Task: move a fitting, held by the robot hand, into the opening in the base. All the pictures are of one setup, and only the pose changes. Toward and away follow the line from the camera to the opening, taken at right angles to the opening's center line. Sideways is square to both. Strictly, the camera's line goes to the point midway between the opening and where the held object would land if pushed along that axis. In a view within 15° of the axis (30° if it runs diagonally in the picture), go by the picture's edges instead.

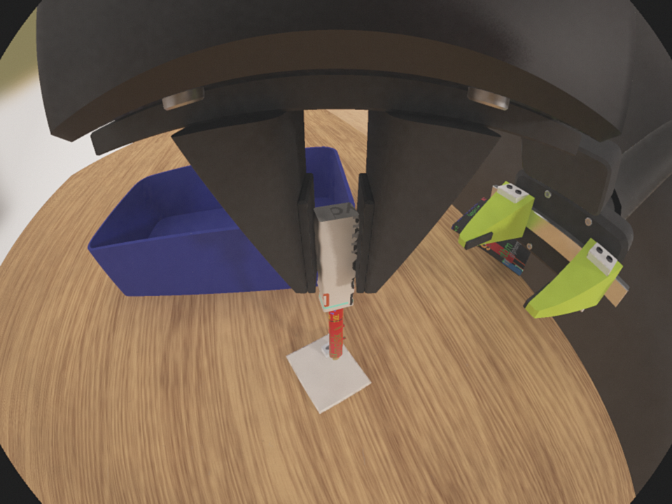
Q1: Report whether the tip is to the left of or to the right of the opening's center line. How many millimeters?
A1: 3 mm right

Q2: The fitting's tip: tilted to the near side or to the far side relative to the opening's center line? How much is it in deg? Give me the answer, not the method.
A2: 3° to the near side
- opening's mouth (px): (328, 347)
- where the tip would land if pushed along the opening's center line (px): (335, 358)

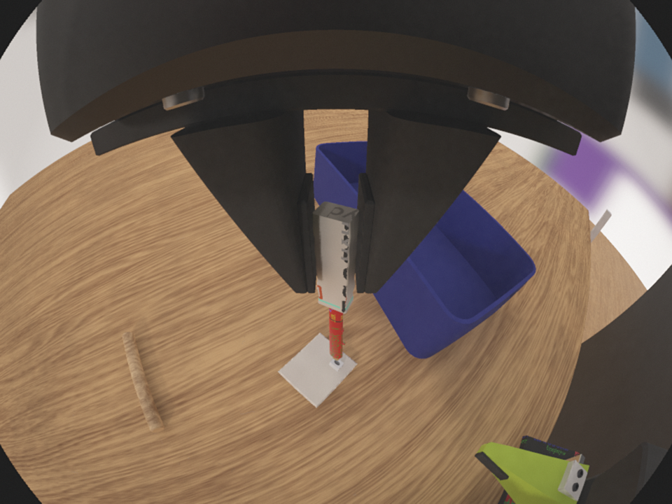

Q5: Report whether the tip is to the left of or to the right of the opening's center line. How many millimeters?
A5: 1 mm left

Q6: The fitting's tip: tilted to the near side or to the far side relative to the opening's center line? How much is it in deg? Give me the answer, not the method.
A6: 3° to the near side
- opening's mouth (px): (337, 362)
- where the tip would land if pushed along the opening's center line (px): (332, 366)

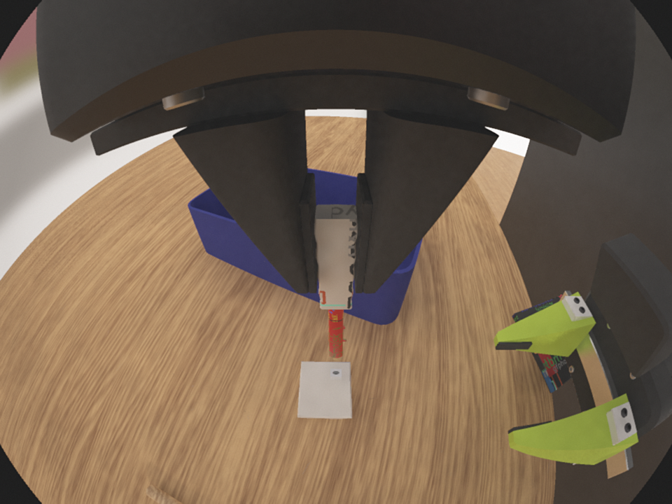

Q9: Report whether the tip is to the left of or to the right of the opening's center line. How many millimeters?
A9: 0 mm

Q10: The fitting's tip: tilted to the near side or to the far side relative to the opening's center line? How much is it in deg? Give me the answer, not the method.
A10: 0°
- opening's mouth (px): (335, 372)
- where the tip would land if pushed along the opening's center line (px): (335, 372)

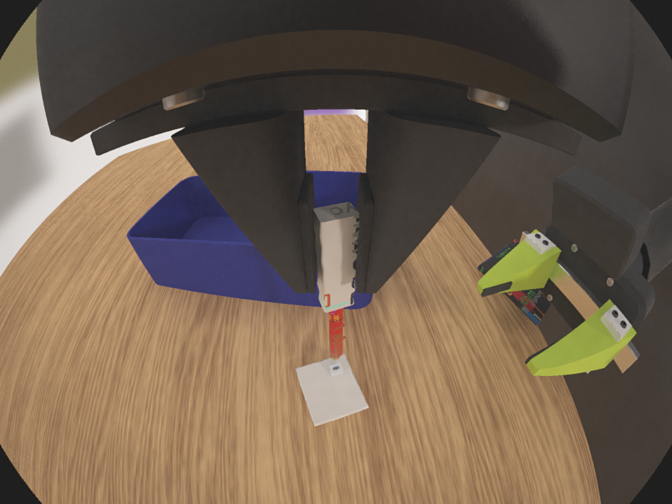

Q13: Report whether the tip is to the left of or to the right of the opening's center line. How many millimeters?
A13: 0 mm

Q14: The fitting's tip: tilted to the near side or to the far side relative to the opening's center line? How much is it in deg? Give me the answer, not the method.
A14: 0°
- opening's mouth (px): (336, 367)
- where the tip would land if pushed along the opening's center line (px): (336, 367)

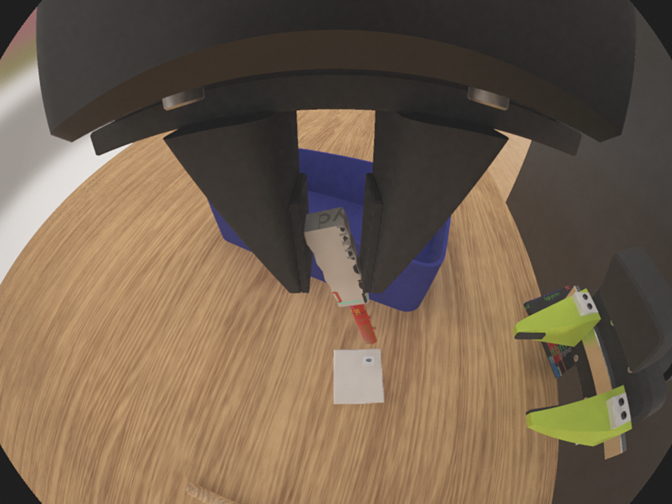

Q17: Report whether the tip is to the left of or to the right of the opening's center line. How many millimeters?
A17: 2 mm left

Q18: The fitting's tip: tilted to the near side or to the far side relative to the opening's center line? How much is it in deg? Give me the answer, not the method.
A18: 6° to the far side
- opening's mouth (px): (369, 360)
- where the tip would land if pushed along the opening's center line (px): (365, 359)

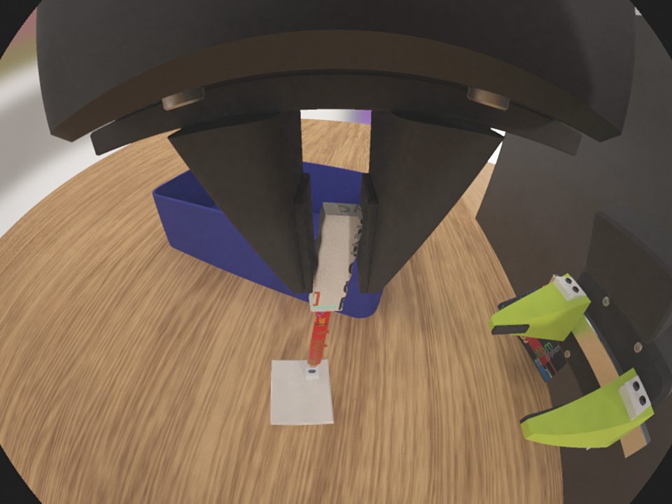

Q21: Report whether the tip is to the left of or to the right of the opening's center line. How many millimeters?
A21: 1 mm right

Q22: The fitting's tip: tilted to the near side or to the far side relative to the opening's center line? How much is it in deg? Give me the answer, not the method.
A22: 2° to the near side
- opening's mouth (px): (312, 371)
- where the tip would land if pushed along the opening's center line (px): (313, 369)

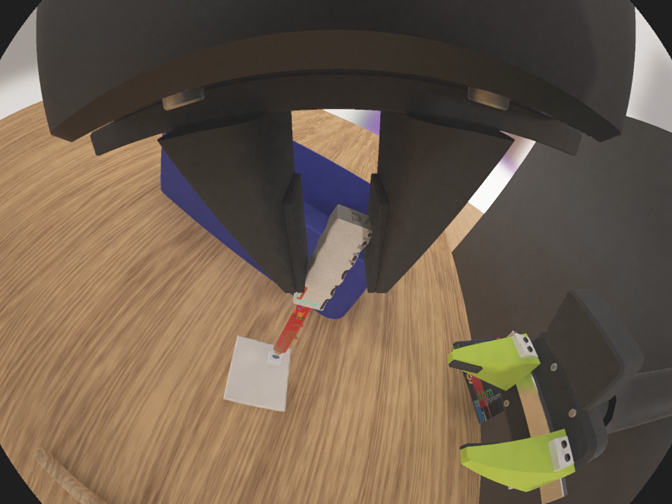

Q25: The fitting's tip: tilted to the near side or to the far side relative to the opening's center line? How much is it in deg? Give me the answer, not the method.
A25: 0°
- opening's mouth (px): (275, 356)
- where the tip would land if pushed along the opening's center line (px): (275, 356)

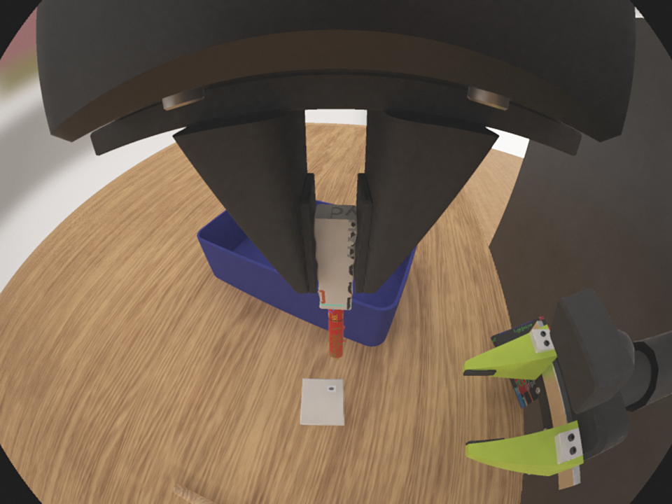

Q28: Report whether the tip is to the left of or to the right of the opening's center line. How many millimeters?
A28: 3 mm right

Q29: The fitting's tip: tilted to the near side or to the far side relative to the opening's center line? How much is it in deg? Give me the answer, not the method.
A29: 0°
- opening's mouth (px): (331, 388)
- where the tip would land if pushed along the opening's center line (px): (335, 388)
